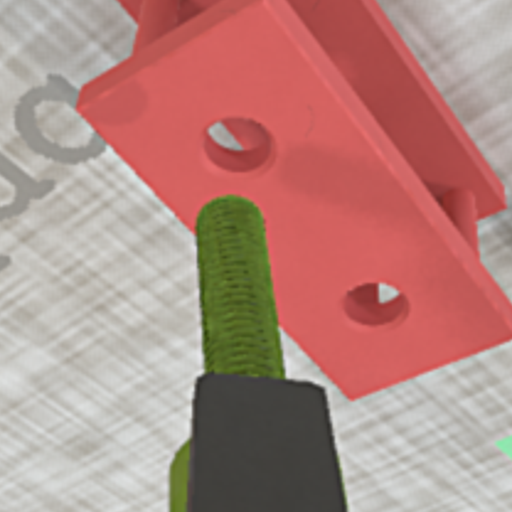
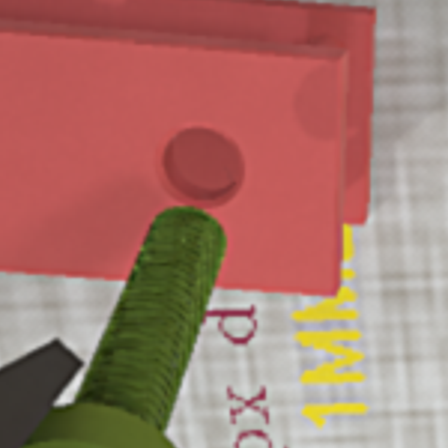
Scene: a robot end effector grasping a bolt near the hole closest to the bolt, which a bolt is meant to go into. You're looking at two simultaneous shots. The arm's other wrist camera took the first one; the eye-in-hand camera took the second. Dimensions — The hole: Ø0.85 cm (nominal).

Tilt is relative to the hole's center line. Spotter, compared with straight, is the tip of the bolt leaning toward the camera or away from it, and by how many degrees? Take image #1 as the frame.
Away from the camera, 8°

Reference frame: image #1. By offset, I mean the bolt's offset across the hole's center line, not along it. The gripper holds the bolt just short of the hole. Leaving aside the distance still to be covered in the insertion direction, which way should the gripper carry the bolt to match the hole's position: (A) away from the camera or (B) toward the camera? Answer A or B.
A

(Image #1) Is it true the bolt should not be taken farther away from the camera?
No

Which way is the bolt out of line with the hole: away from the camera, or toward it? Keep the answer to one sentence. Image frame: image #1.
It is out of line toward the camera.

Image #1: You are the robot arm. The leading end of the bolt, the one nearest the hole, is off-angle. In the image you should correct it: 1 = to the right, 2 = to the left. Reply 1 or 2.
1

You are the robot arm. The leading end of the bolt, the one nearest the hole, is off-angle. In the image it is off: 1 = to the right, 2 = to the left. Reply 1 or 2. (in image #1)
2
